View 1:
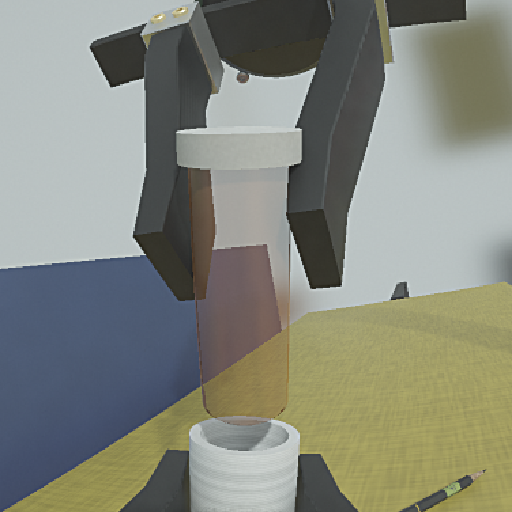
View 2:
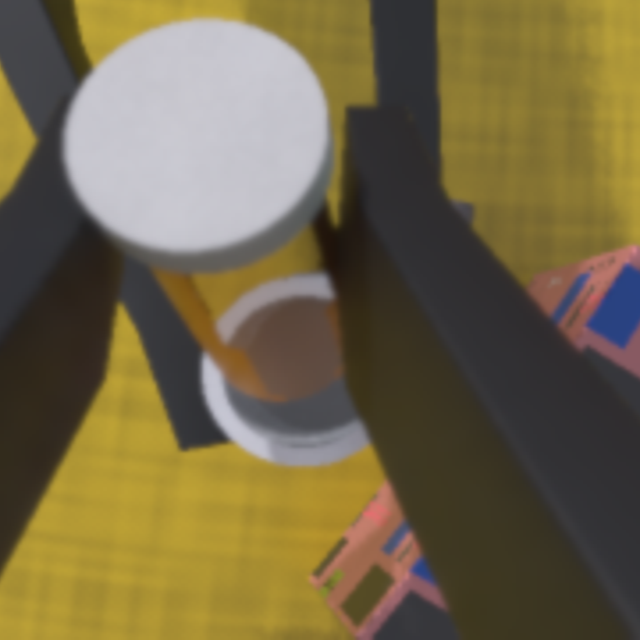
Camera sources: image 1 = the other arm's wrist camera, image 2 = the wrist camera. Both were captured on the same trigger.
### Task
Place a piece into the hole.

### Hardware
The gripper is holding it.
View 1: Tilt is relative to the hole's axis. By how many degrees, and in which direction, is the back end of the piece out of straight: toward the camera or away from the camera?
18°, toward the camera
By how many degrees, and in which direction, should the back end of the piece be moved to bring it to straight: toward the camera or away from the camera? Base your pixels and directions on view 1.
18°, away from the camera
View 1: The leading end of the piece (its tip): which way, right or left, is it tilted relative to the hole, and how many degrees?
Right, 3°
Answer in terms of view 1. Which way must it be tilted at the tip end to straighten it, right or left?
left
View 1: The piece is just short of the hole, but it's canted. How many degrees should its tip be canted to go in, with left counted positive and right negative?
+3°
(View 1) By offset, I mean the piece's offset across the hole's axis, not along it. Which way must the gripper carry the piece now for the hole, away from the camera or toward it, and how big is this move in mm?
Away from the camera, 6 mm.
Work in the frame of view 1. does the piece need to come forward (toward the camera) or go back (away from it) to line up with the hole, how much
back, 6 mm
